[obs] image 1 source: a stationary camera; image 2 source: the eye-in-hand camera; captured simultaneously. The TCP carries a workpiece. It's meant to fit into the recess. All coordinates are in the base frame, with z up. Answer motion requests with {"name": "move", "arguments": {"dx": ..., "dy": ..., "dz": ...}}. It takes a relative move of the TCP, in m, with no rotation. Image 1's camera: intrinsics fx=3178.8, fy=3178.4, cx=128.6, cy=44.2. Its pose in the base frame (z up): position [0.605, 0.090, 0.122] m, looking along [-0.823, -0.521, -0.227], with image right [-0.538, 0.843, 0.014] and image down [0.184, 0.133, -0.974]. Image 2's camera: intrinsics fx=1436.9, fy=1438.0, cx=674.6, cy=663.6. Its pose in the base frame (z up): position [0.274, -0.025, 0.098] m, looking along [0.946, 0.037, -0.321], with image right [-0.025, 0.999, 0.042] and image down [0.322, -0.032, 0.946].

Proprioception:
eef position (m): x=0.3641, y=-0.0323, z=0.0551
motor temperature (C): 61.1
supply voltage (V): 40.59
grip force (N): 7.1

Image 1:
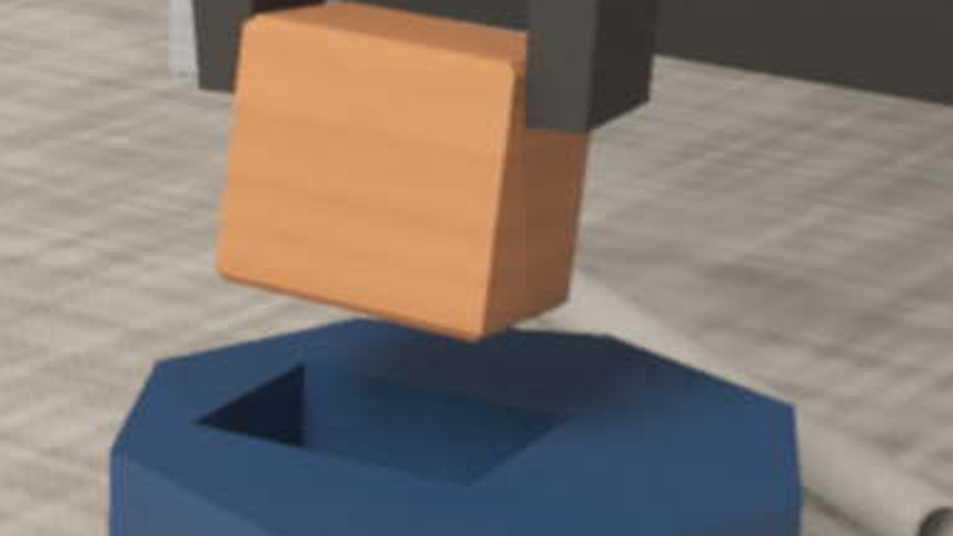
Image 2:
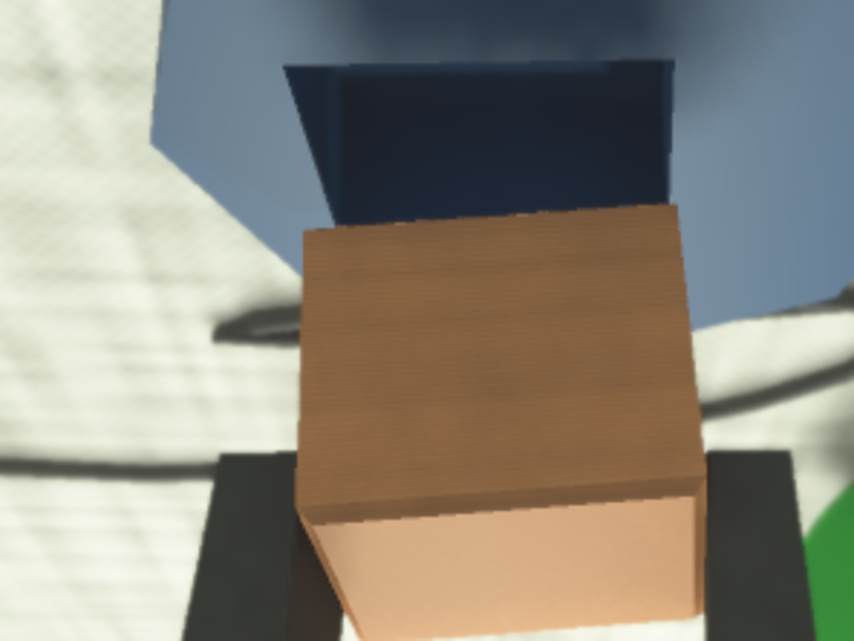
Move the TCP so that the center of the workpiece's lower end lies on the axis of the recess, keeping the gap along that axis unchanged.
{"name": "move", "arguments": {"dx": -0.0006, "dy": -0.0009, "dz": 0.0000}}

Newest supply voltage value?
40.59 V
